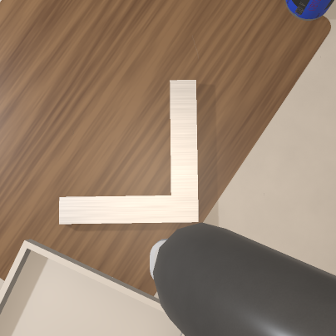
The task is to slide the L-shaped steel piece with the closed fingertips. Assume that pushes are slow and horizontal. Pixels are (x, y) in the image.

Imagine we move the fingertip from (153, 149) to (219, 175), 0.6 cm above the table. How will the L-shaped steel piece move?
It slides, and turns clockwise by about 30° (seen from above).
